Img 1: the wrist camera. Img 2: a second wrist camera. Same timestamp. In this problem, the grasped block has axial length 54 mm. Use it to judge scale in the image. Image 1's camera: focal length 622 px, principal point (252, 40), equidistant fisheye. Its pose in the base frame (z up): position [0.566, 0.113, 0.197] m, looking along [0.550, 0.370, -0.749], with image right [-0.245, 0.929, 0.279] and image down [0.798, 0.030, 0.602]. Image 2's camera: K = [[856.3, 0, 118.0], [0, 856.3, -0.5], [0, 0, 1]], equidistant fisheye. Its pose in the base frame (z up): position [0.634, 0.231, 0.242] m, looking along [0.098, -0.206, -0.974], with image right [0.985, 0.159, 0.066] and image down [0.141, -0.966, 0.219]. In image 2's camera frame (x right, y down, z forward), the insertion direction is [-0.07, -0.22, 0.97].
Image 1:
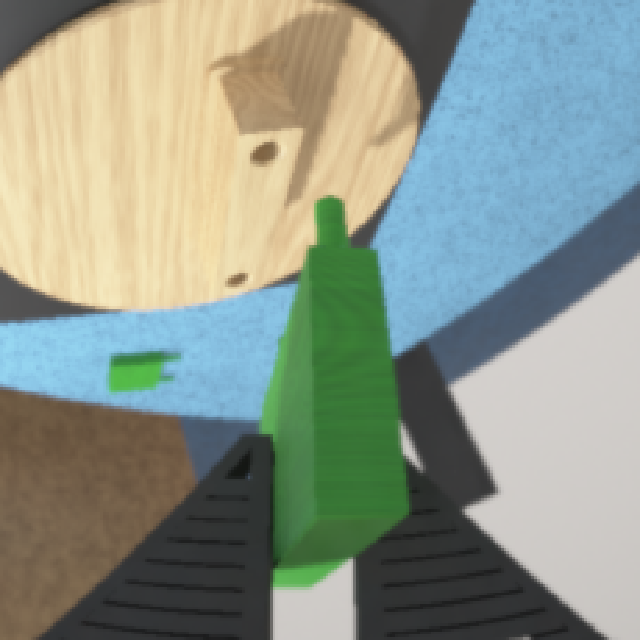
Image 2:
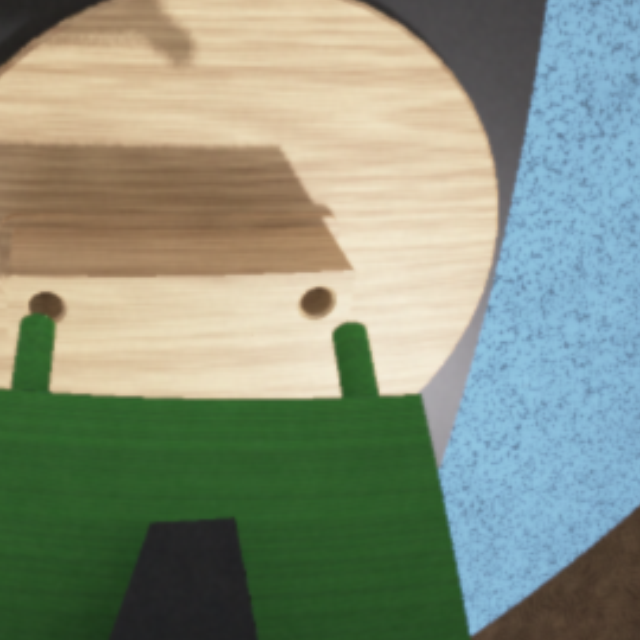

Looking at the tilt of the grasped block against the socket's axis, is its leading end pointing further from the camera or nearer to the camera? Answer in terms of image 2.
Nearer

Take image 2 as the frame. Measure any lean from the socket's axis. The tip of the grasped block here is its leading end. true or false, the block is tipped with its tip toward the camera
true

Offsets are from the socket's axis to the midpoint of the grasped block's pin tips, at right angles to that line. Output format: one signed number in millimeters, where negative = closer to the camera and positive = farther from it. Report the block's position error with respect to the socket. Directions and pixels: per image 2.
-6.5

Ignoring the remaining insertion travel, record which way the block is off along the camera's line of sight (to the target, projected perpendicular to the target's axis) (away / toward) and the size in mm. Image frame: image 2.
Toward, 6.5 mm

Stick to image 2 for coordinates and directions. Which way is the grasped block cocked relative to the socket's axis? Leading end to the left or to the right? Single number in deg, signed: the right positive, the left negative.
9.8

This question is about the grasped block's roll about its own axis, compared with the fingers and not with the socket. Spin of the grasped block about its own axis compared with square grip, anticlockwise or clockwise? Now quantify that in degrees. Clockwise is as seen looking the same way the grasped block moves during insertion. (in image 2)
Clockwise, 10.9°

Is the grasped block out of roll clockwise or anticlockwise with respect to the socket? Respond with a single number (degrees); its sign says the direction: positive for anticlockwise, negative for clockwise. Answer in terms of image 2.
0.8

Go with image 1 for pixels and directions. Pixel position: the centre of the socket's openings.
(251, 226)

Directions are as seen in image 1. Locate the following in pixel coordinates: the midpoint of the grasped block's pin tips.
(307, 280)

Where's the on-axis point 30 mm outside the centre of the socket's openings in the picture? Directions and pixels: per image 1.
(299, 355)

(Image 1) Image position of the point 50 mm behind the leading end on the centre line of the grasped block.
(312, 536)

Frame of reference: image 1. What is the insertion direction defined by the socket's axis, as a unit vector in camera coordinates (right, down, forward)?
[-0.28, -0.60, 0.75]

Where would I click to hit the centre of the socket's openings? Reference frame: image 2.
(184, 308)

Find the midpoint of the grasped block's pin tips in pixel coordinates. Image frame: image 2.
(195, 328)

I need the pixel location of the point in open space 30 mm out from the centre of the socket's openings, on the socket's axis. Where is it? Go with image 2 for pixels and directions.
(215, 430)

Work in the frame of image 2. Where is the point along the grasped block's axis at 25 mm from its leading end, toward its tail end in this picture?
(200, 488)

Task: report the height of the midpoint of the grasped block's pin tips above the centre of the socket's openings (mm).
15.4 mm

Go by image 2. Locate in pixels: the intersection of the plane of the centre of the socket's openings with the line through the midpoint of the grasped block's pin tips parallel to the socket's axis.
(181, 273)

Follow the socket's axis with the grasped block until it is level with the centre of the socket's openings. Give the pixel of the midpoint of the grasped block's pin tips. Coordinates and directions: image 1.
(282, 218)

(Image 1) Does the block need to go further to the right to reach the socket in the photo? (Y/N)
N

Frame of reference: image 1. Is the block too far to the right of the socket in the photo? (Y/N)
Y
